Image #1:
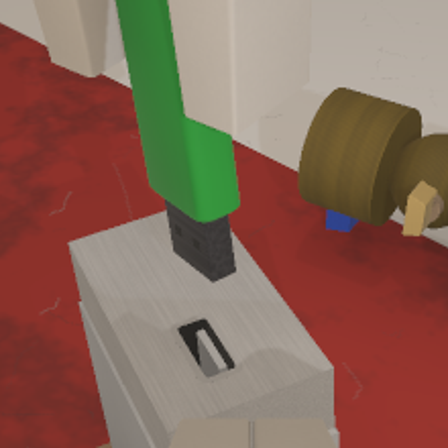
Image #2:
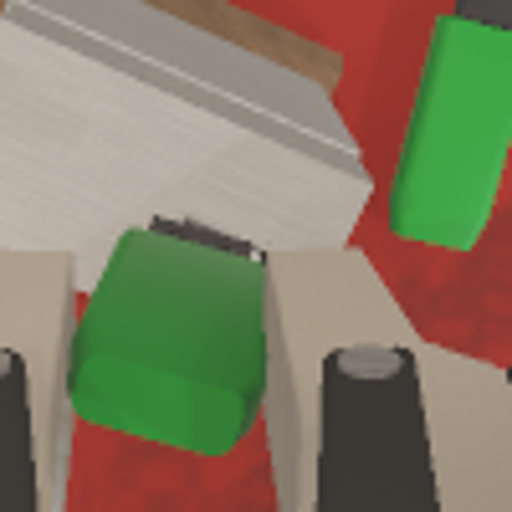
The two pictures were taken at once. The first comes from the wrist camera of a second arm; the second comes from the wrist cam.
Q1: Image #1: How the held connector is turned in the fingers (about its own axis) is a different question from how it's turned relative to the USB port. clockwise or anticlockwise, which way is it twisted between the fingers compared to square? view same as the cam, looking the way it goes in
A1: clockwise
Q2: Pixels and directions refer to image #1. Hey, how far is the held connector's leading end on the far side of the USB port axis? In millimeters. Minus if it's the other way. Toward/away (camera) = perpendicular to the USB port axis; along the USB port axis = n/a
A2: 6.3
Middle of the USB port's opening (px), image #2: [222, 254]
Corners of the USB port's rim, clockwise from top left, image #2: [185, 216], [276, 255], [258, 291], [167, 252]
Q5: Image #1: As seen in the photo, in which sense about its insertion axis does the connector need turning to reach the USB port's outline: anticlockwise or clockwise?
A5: clockwise
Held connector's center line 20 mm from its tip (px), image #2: [185, 297]
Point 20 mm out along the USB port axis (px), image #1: [194, 251]
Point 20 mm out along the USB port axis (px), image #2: [233, 312]
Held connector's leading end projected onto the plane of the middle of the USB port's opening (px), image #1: [211, 319]
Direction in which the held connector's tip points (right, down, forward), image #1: [0.11, 0.84, 0.53]
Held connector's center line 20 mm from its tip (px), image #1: [186, 150]
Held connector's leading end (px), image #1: [204, 262]
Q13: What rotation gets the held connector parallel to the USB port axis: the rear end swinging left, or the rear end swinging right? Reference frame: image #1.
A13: Right
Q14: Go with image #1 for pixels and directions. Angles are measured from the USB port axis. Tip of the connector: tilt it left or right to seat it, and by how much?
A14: Left by 2°
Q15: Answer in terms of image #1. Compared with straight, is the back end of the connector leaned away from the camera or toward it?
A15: Away from the camera
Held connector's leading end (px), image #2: [198, 246]
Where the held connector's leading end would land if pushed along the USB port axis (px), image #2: [193, 214]
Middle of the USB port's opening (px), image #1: [205, 347]
